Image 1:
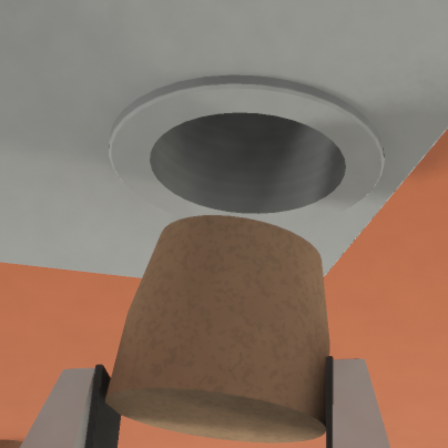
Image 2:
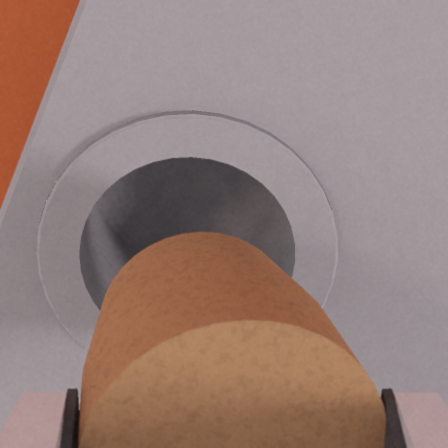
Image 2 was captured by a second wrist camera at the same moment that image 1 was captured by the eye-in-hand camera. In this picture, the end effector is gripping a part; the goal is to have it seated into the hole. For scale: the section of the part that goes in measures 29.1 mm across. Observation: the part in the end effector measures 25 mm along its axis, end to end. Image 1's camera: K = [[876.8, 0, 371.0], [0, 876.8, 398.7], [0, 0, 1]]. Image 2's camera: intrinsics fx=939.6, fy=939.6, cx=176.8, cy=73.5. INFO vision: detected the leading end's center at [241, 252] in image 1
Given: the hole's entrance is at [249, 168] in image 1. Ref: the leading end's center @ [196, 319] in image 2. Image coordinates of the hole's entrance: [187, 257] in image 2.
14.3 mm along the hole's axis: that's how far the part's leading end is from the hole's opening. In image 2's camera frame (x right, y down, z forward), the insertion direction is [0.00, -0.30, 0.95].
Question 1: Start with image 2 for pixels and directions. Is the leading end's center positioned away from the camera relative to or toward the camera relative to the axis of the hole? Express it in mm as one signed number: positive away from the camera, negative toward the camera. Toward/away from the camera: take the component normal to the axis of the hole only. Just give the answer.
0.9

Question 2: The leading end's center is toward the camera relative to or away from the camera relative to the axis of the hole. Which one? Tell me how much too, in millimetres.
Away, 0.9 mm

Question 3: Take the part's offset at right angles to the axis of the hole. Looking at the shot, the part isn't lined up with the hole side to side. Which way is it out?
Right

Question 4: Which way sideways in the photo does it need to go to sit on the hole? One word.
left

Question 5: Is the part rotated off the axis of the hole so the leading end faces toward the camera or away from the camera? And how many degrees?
0°

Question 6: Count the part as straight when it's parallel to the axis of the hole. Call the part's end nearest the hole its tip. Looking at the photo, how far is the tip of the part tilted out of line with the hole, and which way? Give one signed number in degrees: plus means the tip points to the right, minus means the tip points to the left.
-8°

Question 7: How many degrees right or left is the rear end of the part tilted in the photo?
8° right.
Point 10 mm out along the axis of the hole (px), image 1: [249, 227]
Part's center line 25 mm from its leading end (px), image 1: [218, 415]
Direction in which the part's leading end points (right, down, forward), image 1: [0.10, -0.96, 0.25]
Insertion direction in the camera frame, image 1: [-0.03, -0.96, 0.26]
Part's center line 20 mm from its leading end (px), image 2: [225, 424]
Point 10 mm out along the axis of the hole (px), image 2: [188, 295]
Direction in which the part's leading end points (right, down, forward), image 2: [-0.13, -0.29, 0.95]
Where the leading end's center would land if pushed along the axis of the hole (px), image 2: [194, 262]
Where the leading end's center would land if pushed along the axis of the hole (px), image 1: [242, 165]

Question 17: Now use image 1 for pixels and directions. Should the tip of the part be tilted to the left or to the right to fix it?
The tip should be tilted to the left.

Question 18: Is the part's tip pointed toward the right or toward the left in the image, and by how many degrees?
Toward the right, 7°
